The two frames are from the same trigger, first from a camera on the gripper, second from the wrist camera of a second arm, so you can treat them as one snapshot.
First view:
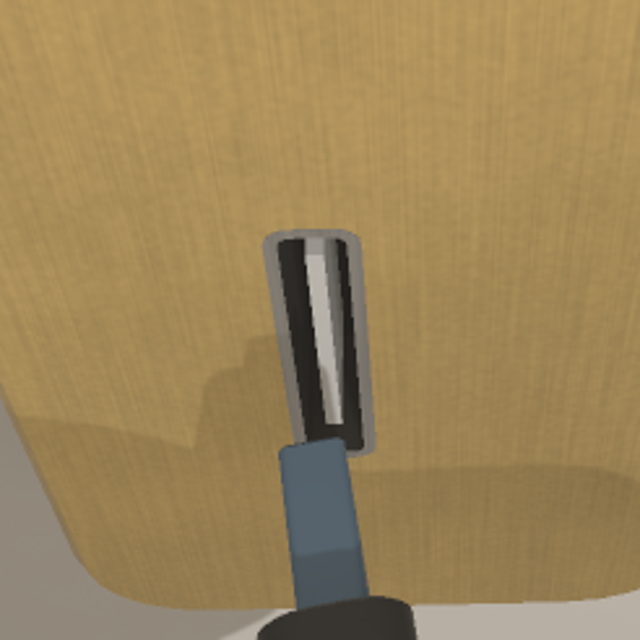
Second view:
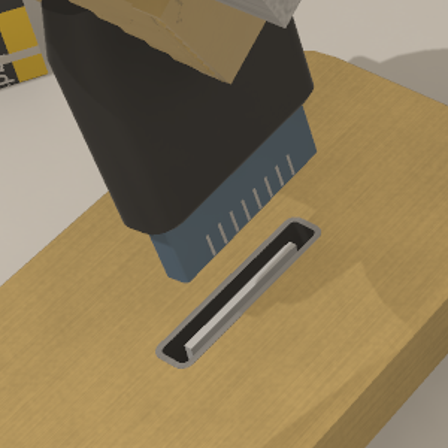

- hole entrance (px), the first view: [324, 356]
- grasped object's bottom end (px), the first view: [330, 540]
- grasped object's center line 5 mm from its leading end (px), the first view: [340, 612]
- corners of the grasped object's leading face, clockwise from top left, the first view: [276, 445], [343, 433], [373, 615], [320, 625]
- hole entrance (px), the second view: [240, 290]
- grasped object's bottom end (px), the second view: [244, 212]
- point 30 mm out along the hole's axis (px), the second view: [200, 132]
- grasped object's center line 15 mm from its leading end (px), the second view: [212, 126]
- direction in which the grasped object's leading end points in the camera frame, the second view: [0.18, 0.63, 0.76]
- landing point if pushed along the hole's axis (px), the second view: [258, 269]
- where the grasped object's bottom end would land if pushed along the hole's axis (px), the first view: [333, 386]
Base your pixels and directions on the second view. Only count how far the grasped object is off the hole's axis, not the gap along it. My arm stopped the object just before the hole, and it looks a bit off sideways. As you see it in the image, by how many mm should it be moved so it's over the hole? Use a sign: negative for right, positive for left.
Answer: +3.2 mm
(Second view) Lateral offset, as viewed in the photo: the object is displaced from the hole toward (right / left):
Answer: Right
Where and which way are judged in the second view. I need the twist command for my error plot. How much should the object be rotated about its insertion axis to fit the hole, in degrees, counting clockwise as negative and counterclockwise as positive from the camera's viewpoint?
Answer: -2°
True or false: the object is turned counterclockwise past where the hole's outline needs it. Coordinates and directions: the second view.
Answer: True
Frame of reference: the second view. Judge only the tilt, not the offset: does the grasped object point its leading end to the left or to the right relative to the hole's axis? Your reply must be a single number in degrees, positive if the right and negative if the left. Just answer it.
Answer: 6
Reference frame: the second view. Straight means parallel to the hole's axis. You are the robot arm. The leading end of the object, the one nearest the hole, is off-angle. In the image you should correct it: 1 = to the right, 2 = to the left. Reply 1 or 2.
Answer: 2
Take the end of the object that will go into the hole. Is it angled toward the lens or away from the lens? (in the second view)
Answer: Toward the lens
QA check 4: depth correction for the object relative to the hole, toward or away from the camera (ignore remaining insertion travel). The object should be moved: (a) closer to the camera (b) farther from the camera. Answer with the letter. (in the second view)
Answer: a
